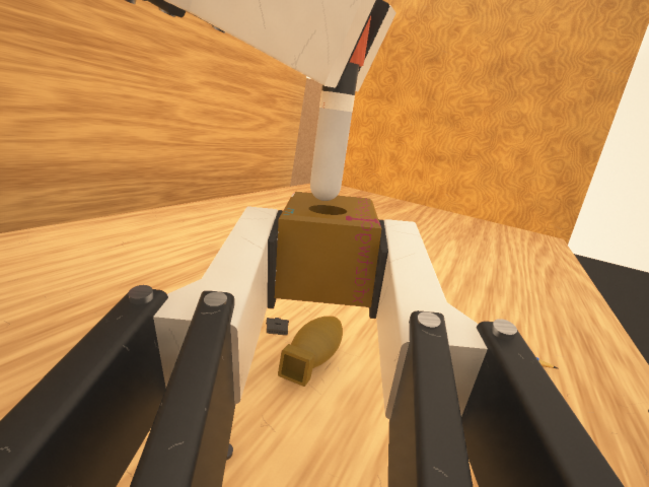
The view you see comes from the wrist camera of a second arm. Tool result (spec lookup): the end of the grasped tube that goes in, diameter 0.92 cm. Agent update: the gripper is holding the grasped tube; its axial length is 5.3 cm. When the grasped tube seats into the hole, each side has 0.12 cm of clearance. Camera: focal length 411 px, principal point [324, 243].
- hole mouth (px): [327, 209]
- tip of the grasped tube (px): [323, 200]
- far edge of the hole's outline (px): [328, 205]
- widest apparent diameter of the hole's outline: 38 px
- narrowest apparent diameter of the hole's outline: 9 px
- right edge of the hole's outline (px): [347, 211]
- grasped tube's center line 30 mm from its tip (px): [338, 94]
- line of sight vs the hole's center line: 76.2°
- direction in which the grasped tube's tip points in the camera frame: [-0.13, 0.94, 0.31]
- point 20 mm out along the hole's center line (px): [334, 141]
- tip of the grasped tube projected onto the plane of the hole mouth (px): [322, 208]
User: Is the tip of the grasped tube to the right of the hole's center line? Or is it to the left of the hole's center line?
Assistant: left
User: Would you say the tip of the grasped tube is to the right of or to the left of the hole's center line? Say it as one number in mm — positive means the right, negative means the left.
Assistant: -1.6
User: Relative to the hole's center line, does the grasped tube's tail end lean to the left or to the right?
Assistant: right
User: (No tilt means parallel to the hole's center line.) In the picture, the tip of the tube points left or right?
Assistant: left
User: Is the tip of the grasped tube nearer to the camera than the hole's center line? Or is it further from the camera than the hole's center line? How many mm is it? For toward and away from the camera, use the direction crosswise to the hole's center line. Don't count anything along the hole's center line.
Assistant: further, 1.5 mm
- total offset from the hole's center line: 2.1 mm
